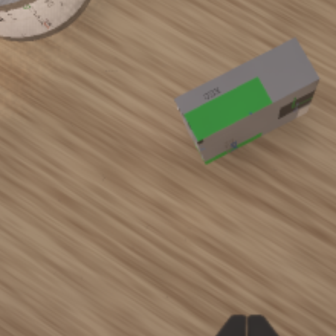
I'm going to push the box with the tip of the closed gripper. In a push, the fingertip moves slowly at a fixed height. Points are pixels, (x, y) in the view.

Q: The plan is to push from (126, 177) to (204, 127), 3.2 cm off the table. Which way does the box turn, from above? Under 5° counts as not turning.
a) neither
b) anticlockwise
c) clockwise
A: a
